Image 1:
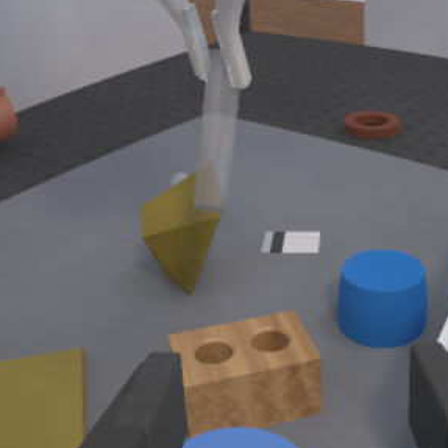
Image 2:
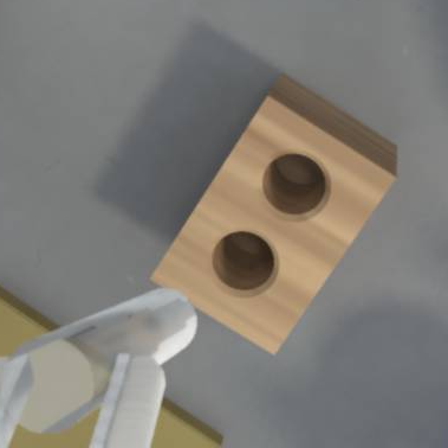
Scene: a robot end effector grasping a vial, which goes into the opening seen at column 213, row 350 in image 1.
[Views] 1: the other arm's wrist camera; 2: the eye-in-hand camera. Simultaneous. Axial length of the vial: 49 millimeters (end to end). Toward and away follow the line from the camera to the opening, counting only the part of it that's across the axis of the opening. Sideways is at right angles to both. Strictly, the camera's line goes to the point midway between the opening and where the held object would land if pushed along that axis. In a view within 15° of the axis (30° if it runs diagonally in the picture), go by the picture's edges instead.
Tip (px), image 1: [210, 208]
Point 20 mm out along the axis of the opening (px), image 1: [207, 300]
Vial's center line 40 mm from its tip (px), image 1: [223, 81]
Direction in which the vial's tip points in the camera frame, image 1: [-0.12, 0.93, 0.34]
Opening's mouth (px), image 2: [242, 263]
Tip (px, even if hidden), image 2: [165, 320]
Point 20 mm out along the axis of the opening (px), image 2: [225, 302]
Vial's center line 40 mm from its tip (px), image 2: [77, 368]
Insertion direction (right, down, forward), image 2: [0.03, -0.22, 0.97]
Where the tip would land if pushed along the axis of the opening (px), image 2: [220, 220]
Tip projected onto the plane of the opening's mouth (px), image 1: [223, 333]
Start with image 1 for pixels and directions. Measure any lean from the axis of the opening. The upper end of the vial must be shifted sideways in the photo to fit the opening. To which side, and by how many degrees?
Left, 11°
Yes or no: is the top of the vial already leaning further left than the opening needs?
no
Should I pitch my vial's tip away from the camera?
Yes.
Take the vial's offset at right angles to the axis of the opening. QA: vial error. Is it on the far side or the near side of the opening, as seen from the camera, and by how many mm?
Far side, 9.2 mm
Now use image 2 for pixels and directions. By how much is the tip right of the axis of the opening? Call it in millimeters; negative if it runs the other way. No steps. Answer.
-7.8
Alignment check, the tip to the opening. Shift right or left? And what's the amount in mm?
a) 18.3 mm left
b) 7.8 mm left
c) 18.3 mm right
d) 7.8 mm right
d
